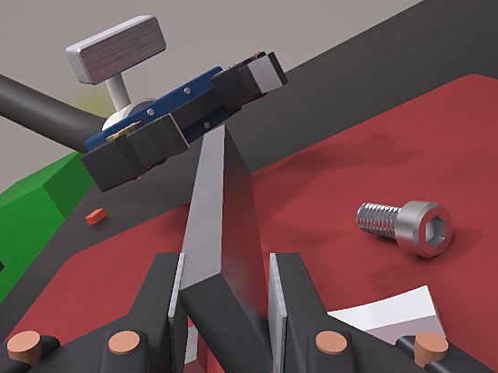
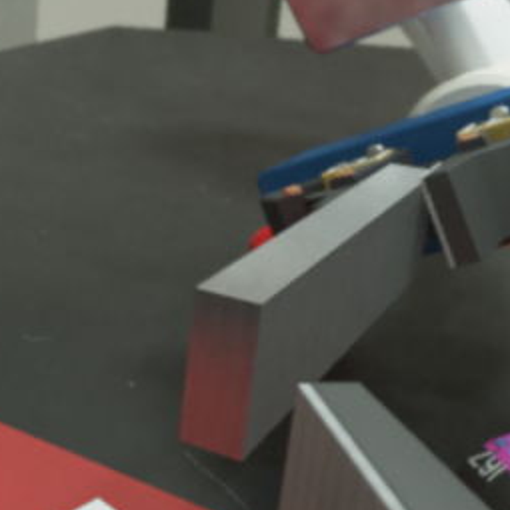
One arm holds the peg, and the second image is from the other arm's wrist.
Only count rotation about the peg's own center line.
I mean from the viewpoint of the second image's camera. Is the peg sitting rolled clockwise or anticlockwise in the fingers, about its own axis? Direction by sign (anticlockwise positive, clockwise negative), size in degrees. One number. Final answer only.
-27.1
